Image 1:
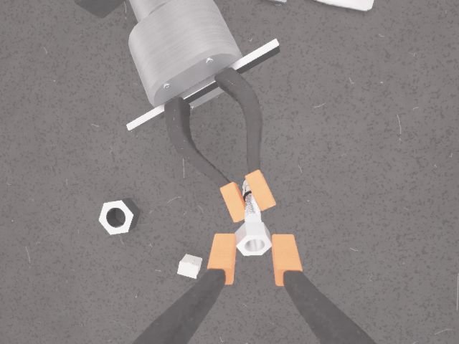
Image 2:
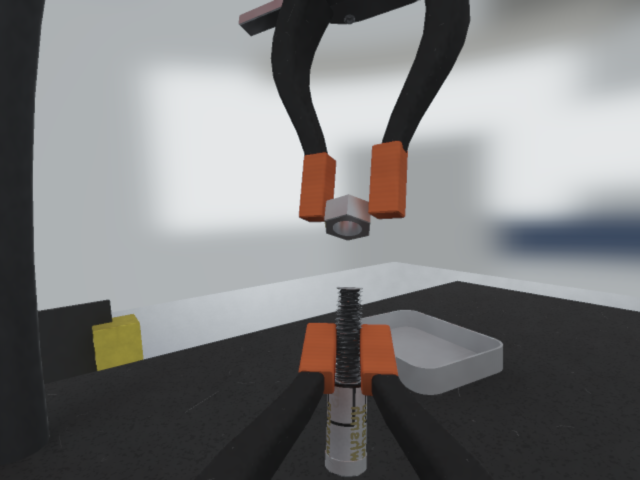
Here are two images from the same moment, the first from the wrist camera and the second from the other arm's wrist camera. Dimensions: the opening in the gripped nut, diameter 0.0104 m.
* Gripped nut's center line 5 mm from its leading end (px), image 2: [348, 216]
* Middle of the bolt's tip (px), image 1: [253, 221]
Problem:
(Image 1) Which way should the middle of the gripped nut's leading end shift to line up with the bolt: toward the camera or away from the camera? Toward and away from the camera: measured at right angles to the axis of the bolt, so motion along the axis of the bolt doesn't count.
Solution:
Away
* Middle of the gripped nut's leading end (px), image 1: [252, 232]
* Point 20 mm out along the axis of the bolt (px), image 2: [350, 232]
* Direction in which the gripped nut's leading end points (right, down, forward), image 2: [-0.10, 0.87, -0.47]
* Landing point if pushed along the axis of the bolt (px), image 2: [345, 286]
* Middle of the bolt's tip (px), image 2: [349, 287]
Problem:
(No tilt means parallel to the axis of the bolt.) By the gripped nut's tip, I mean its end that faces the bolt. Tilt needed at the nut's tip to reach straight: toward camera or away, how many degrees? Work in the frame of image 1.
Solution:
Away, 21°
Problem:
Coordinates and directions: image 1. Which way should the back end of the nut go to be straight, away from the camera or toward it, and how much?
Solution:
Toward the camera, 21 degrees.
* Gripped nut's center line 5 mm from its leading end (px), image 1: [253, 239]
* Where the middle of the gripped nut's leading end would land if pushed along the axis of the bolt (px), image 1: [251, 214]
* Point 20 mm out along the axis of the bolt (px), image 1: [253, 239]
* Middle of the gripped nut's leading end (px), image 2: [347, 228]
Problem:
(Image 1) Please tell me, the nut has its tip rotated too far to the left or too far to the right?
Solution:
Too far to the left.
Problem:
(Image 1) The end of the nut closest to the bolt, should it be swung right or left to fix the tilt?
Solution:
It should be swung right.
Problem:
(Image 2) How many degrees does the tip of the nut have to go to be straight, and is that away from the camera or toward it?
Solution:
22°, away from the camera
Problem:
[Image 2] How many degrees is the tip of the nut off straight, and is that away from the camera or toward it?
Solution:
22°, toward the camera
